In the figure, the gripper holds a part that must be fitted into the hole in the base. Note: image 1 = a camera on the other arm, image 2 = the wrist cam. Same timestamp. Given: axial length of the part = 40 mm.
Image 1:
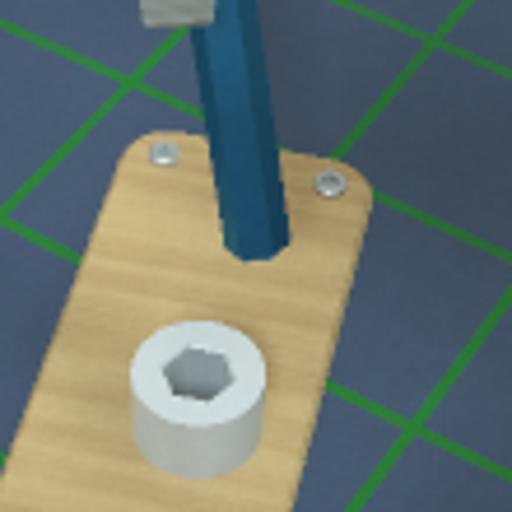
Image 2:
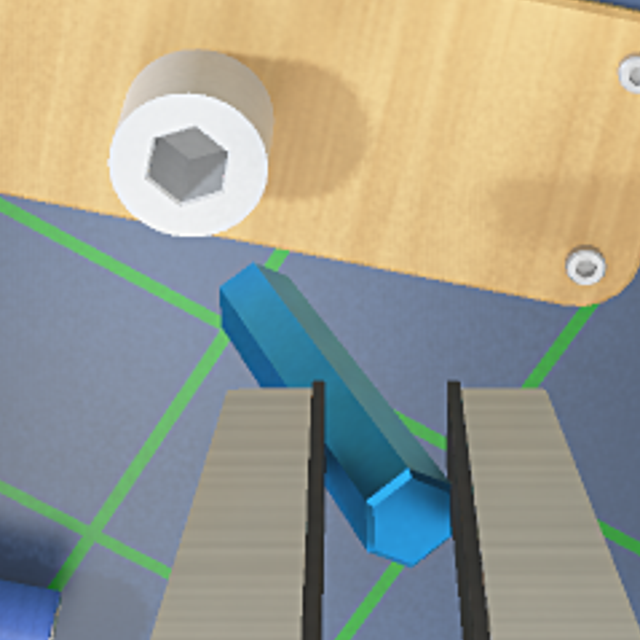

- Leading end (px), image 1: (258, 248)
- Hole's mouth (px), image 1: (198, 372)
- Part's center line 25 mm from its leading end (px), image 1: (225, 31)
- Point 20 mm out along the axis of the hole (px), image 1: (201, 247)
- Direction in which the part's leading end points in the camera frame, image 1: [0.17, 0.88, 0.44]
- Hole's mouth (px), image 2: (188, 166)
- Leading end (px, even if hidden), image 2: (253, 299)
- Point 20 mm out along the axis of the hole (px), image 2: (162, 283)
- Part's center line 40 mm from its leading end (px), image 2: (410, 519)
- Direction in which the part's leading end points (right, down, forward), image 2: [-0.30, -0.13, 0.95]
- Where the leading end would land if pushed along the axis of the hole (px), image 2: (263, 224)
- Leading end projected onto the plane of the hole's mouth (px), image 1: (254, 326)

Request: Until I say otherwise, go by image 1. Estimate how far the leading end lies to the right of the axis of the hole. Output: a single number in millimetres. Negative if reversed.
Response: 5.9

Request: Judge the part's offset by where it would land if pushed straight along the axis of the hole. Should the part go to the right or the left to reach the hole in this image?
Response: The left

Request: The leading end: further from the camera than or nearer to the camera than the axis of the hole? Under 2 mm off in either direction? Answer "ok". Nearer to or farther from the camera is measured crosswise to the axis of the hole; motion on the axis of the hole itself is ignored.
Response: Further

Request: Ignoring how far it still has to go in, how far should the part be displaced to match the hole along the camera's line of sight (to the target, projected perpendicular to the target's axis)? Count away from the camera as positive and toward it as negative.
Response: -6.8 mm

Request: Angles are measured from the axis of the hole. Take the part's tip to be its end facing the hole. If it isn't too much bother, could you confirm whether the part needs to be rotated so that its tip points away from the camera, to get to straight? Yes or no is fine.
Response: Yes

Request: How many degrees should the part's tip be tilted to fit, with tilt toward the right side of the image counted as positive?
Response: -9.7°

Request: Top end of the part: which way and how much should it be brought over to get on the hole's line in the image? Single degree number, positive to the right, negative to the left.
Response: 9.7°

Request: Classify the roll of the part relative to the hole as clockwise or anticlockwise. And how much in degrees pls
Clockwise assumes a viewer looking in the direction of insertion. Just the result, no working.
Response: Anticlockwise, 12.1°

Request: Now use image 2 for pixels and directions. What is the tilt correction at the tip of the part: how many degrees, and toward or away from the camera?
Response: 13.4° toward the camera

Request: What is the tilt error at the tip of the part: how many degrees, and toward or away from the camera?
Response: 13.4° away from the camera

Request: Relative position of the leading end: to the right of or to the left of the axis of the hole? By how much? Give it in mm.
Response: Right, 7.7 mm

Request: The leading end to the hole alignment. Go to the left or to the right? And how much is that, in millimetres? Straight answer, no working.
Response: Left, 7.7 mm
